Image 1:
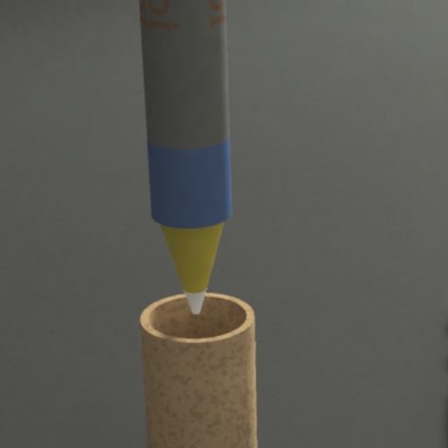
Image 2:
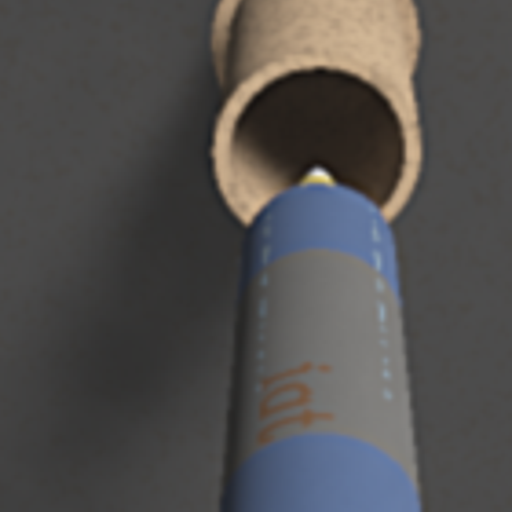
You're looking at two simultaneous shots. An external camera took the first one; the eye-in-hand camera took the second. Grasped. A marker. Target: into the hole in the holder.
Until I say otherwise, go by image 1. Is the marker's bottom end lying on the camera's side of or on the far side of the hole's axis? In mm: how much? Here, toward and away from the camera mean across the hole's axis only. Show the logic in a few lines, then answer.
Image 1: leading end at [196, 312], hole at [197, 316]
Image 2: leading end at [316, 177], hole at [317, 154]
Let g be the gap along the axis, d the offset away from image 1's camera, and s the offset to the right in image 1
s ≈ -0.3 mm
In image 1 it looks 0.8 mm out along the axis: 0.9 g + 0.43 d = 0.8
In image 2 it looks 2.4 mm out along the axis: 0.36 g - 0.93 d - 0.09 s = 2.4
Solving: g = 1.8 mm, d = -1.9 mm
So: 1.9 mm to the camera's side
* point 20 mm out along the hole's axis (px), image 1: [193, 225]
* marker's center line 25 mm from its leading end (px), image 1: [190, 196]
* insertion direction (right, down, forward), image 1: [0.02, 0.91, 0.41]
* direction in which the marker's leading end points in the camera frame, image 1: [0.02, 0.91, 0.41]
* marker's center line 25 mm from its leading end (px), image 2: [317, 271]
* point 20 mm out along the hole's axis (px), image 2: [318, 226]
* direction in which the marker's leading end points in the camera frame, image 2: [0.05, -0.58, 0.81]
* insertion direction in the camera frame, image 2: [0.04, -0.58, 0.81]
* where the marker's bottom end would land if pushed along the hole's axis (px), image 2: [316, 171]
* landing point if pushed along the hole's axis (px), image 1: [196, 320]
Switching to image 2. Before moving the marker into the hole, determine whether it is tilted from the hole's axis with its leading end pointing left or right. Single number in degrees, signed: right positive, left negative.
0
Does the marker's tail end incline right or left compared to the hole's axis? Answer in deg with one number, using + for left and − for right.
0
